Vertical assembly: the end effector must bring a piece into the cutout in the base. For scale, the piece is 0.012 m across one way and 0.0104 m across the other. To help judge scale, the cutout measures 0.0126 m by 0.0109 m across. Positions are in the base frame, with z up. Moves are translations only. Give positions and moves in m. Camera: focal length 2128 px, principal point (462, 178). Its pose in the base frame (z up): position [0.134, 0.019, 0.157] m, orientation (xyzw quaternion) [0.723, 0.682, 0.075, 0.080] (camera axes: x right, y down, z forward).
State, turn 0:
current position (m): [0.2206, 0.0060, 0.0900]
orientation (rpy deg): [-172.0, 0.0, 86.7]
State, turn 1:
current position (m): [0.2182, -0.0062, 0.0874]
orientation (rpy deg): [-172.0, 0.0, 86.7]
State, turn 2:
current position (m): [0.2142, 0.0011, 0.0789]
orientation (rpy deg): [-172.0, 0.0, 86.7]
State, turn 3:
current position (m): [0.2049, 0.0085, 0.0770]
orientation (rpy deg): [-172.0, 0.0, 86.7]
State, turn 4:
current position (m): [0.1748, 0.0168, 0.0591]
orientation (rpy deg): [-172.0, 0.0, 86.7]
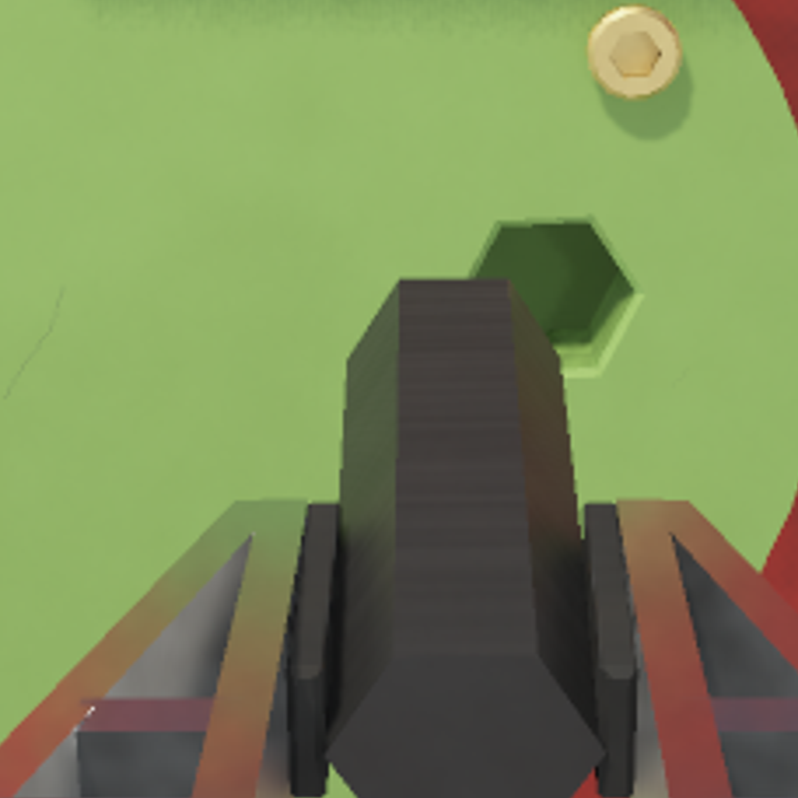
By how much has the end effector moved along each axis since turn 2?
[-0.0394, 0.0157, -0.0198]

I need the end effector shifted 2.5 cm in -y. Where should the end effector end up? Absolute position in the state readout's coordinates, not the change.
[0.1748, -0.0082, 0.0591]
